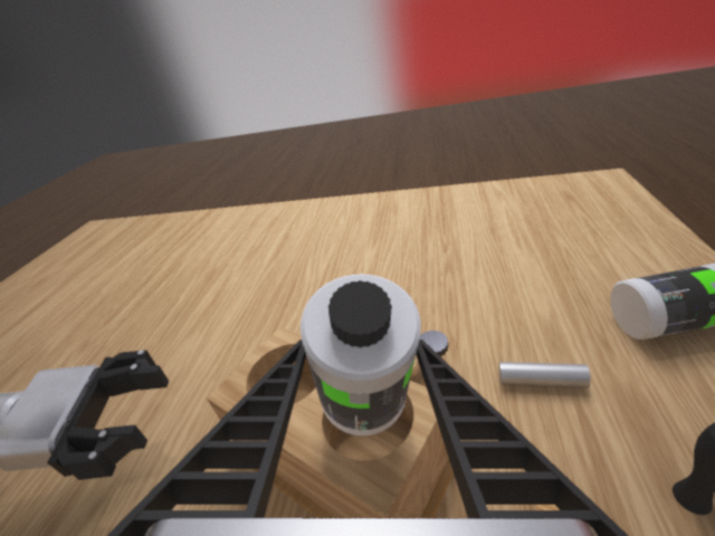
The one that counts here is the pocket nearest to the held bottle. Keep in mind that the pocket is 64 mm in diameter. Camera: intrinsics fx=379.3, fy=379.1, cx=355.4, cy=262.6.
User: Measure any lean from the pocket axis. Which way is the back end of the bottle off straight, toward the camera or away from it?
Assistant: Toward the camera, by 18°.
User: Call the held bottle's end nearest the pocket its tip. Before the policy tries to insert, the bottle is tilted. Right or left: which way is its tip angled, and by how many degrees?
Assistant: Left, 5 degrees
